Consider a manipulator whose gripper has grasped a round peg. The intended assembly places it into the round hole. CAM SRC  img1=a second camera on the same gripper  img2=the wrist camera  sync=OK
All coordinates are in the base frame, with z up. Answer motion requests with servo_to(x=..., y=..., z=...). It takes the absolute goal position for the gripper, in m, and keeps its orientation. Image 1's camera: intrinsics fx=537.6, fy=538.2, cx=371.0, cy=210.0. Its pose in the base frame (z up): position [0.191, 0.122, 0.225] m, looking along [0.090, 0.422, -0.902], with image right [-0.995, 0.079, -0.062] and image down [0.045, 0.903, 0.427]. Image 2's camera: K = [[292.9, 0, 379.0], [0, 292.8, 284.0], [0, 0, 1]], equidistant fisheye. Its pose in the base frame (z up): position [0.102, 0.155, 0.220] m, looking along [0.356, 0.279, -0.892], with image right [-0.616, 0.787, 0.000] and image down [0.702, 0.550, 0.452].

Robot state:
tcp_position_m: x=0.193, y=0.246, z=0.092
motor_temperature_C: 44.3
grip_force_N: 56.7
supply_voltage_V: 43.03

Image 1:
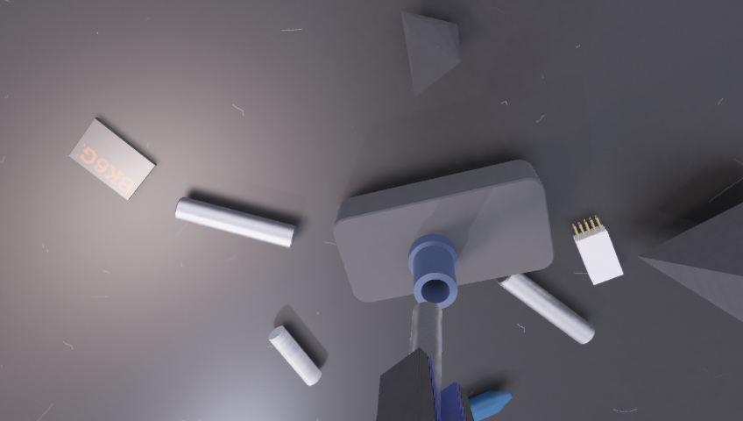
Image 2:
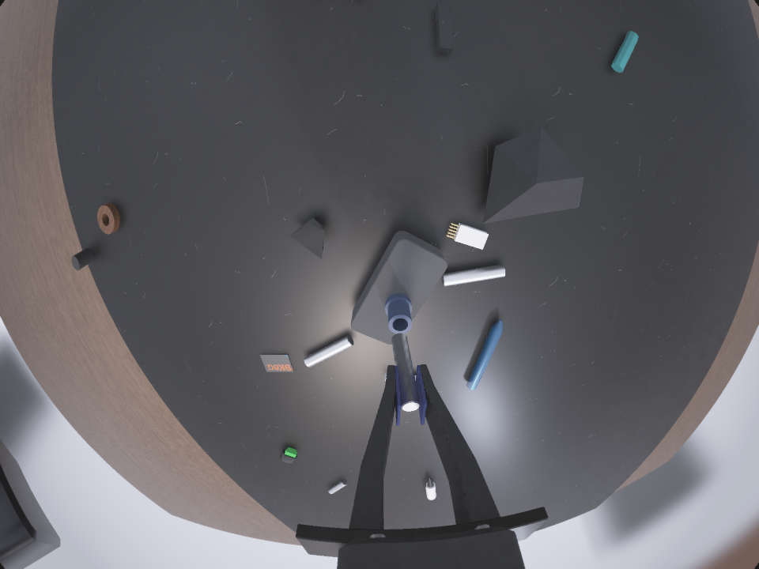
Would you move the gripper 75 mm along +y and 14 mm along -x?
servo_to(x=0.179, y=0.321, z=0.092)
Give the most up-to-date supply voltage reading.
43.03 V
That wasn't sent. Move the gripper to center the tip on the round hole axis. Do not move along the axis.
servo_to(x=0.190, y=0.245, z=0.092)
